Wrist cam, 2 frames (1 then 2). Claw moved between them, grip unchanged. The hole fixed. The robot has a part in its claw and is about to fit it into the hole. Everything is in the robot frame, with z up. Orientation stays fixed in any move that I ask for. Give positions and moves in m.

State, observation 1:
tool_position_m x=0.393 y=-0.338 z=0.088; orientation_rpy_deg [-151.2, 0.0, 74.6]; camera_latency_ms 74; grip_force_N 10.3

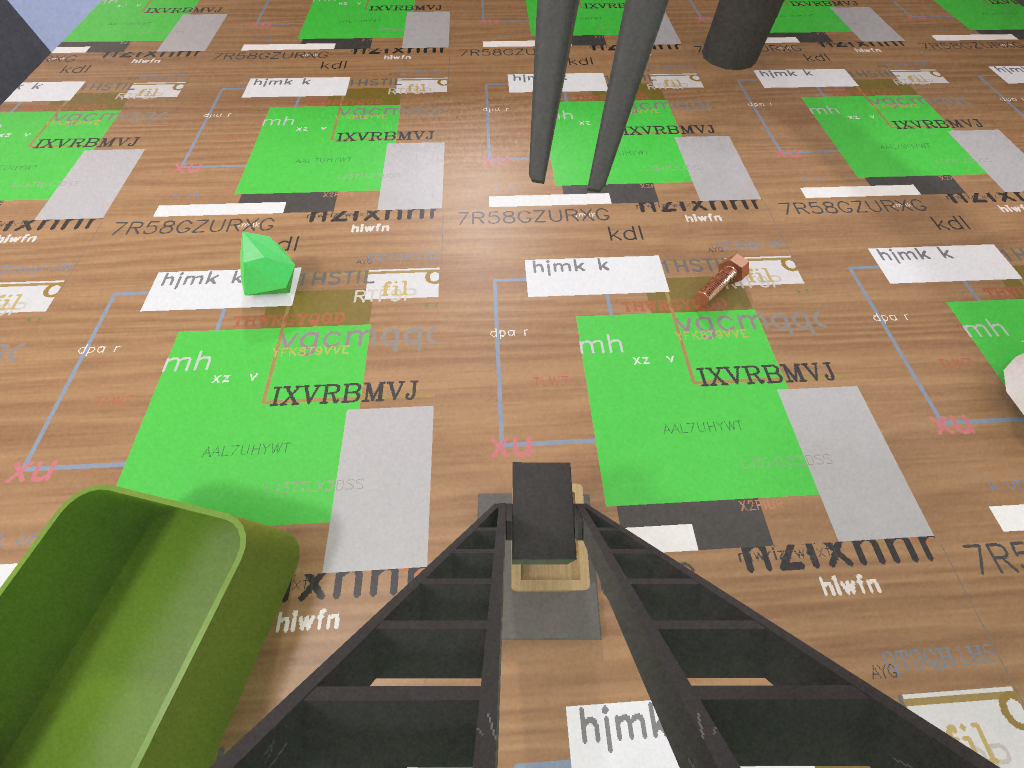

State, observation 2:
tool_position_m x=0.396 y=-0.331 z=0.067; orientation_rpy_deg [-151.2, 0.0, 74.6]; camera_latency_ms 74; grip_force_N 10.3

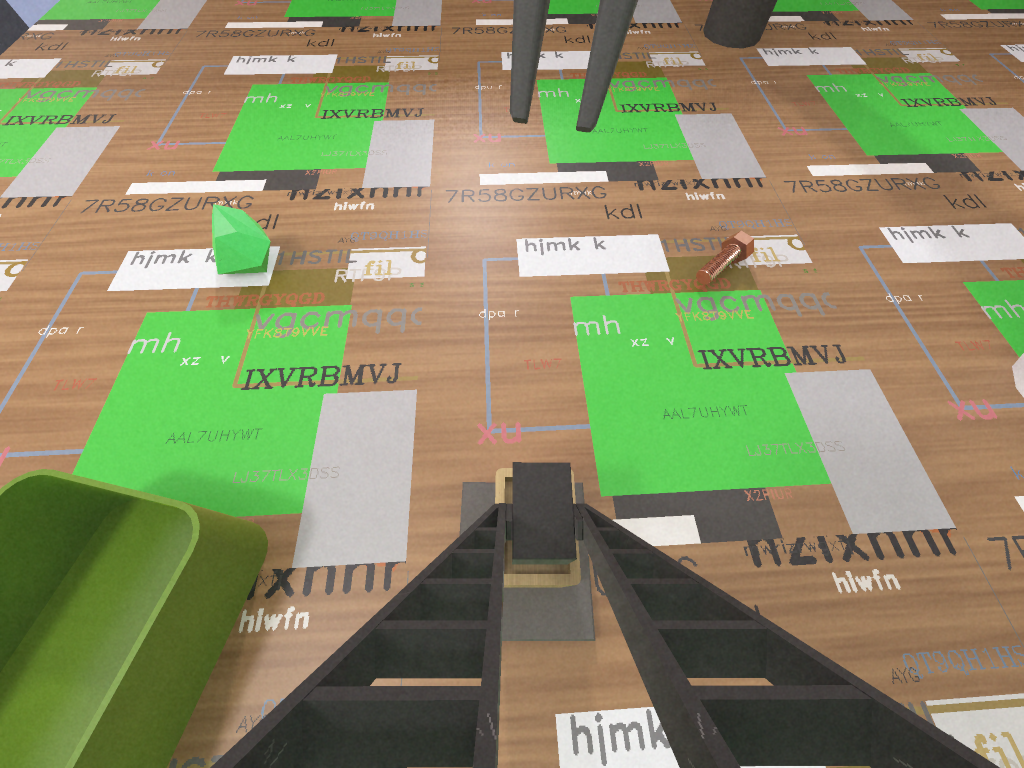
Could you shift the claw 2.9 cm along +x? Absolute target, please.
x=0.425 y=-0.331 z=0.067
